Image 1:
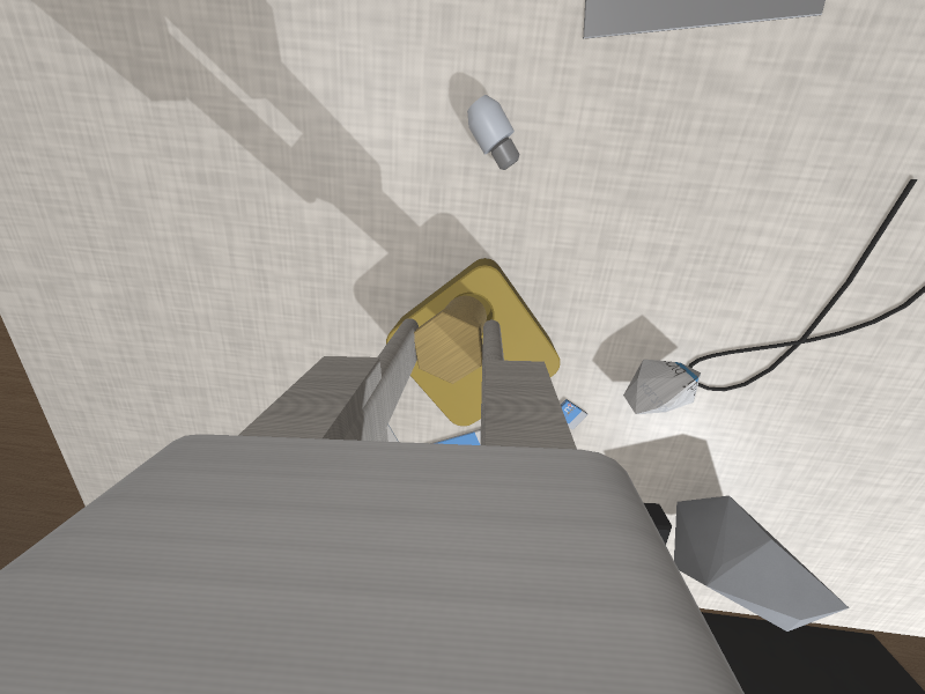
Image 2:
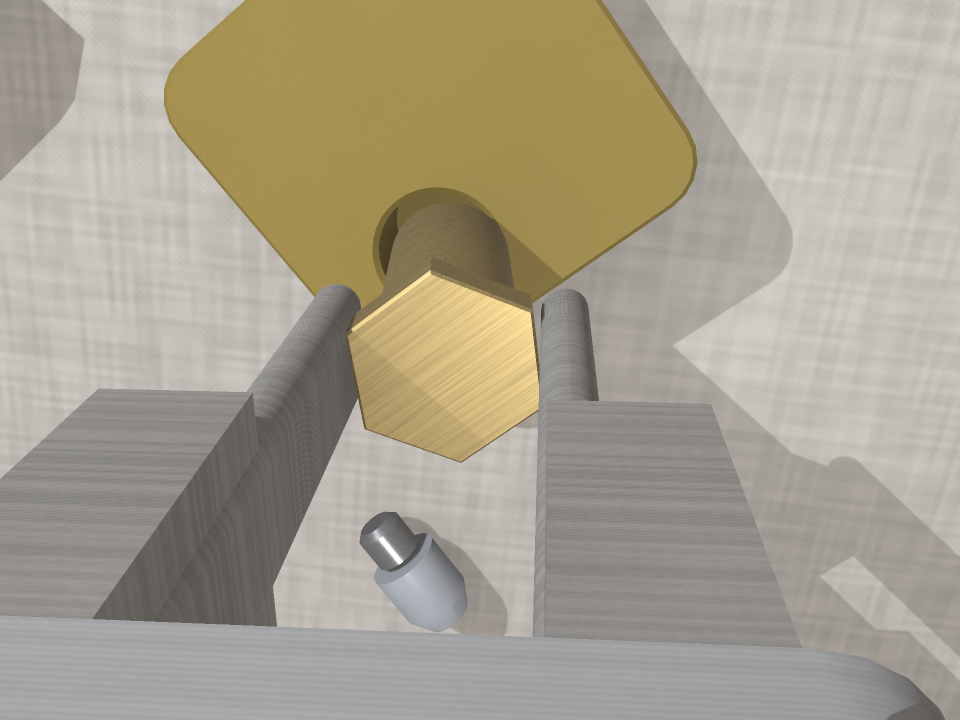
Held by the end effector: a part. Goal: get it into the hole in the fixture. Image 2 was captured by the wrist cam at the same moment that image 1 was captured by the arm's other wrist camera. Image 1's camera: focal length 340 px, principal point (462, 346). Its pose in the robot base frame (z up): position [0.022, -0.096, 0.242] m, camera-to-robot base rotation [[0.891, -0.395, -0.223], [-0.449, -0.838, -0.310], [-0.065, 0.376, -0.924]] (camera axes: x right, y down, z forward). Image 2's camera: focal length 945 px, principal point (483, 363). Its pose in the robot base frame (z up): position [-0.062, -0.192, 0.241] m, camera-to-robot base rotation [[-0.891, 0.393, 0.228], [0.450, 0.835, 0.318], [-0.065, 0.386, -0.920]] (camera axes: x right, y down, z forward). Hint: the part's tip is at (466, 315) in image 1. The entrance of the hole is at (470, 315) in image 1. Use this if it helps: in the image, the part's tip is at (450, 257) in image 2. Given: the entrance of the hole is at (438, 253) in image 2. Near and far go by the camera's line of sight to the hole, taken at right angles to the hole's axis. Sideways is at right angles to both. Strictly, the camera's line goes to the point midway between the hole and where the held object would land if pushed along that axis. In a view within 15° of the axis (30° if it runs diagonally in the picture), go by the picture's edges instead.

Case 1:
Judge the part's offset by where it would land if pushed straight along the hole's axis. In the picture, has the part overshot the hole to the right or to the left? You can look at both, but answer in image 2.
It has overshot to the right.

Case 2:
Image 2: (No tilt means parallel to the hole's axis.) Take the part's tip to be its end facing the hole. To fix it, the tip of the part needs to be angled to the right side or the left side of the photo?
It needs to be angled to the right side.

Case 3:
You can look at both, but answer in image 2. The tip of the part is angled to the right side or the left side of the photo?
It is angled to the left side.

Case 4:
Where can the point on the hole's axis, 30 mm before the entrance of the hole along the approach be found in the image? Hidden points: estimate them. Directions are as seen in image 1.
(468, 331)

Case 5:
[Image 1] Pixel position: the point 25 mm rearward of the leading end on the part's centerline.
(459, 327)

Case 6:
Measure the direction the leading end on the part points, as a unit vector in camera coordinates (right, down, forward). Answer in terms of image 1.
[0.15, -0.34, 0.93]

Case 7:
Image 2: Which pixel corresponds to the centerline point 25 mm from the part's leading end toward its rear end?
(449, 296)

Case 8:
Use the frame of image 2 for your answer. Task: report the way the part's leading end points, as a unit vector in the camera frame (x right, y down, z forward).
[-0.02, -0.42, 0.91]

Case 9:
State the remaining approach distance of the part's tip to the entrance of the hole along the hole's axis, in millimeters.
1 mm

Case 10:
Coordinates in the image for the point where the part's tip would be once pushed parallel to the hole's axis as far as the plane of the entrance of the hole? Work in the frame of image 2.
(450, 255)

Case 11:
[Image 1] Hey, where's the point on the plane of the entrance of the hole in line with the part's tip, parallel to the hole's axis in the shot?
(466, 315)

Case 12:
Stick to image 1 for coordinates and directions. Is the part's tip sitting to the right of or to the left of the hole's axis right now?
Left
